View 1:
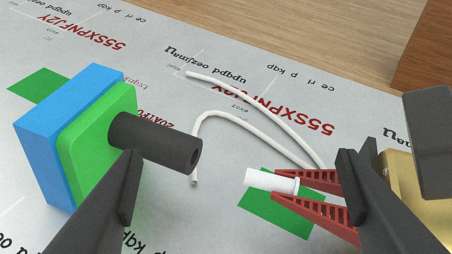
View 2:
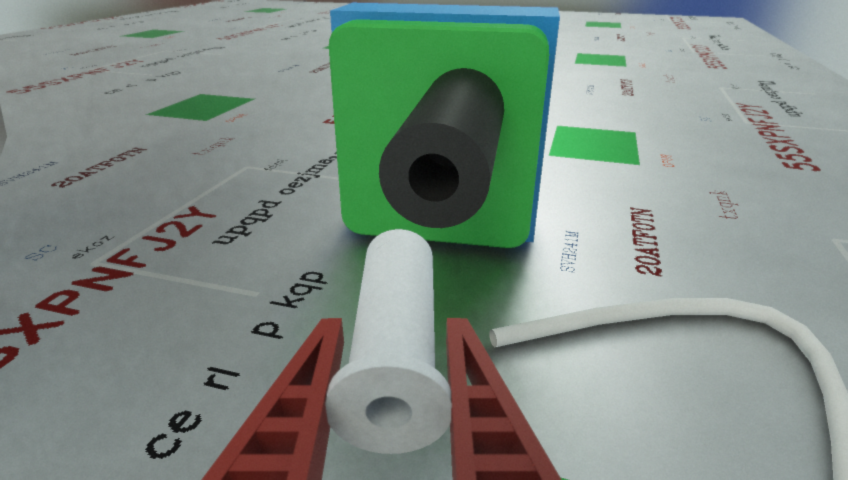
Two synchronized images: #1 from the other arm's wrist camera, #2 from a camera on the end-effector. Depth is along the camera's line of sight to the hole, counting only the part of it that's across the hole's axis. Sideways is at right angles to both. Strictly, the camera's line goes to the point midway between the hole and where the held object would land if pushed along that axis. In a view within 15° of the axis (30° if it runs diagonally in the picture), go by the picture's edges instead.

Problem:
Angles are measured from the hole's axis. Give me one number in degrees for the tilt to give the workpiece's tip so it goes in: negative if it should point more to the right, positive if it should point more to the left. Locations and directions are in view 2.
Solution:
-11°
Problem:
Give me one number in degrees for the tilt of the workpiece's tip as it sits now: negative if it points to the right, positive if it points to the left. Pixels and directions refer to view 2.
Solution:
+11°
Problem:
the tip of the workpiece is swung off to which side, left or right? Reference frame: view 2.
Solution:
left
